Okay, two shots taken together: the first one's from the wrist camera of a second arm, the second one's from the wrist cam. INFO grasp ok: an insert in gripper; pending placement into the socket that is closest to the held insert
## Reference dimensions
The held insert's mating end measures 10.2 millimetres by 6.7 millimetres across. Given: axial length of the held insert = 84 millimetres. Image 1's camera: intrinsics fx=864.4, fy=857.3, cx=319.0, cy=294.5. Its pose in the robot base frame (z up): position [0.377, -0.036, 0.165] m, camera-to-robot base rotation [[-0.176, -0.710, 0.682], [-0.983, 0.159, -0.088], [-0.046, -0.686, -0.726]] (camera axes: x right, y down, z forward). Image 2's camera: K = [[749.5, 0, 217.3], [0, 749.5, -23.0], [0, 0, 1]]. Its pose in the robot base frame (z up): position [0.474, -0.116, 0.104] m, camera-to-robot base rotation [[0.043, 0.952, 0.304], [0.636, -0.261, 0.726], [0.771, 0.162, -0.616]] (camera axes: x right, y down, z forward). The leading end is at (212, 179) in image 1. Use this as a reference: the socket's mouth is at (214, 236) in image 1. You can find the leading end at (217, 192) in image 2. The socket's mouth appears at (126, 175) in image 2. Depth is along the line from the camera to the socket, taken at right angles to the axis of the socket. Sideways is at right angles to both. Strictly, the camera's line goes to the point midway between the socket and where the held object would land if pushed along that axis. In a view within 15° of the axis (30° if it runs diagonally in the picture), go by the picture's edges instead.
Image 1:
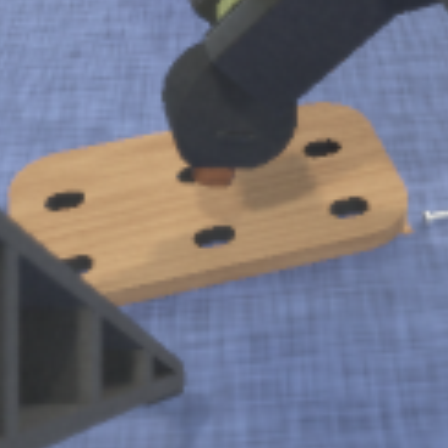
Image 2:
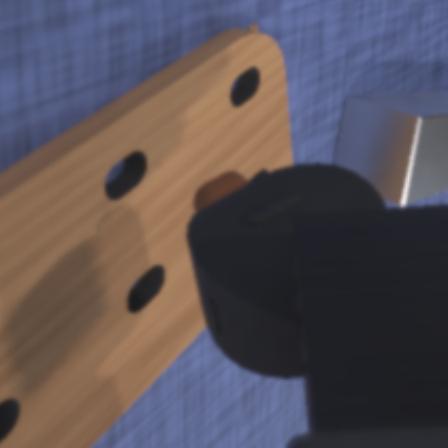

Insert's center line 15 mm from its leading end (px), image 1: (224, 128)
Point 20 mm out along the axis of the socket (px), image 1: (203, 179)
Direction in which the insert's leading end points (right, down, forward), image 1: [-0.27, 0.70, 0.66]
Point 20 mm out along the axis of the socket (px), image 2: (204, 211)
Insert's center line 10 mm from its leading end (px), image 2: (251, 222)
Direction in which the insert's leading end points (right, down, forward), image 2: [-0.53, -0.24, 0.81]
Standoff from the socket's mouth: 25 mm
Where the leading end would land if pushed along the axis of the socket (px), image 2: (114, 147)
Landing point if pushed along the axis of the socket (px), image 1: (225, 253)

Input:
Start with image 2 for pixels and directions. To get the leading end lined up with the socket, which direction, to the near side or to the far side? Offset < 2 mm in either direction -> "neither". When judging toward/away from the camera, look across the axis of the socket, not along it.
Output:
Far side

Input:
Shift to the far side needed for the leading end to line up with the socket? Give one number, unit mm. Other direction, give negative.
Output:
+7

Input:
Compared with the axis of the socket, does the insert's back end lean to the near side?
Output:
Yes

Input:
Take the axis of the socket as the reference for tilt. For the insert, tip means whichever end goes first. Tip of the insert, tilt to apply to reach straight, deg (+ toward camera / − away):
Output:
14°

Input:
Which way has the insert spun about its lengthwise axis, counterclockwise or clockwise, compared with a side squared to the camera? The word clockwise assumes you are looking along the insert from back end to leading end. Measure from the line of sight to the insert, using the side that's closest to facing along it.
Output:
Clockwise

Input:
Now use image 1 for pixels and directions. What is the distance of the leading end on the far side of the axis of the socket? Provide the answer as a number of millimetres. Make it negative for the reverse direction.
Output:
-7

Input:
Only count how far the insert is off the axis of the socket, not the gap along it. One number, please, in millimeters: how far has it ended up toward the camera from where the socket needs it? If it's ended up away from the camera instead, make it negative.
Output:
+7 mm

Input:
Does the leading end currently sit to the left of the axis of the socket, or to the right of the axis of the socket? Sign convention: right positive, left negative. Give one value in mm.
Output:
+2

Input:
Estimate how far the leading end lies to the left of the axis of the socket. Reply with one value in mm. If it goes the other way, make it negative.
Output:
-2

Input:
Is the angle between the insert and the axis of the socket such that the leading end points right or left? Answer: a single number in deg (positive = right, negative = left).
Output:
-19

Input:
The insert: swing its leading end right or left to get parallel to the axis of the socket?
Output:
Right
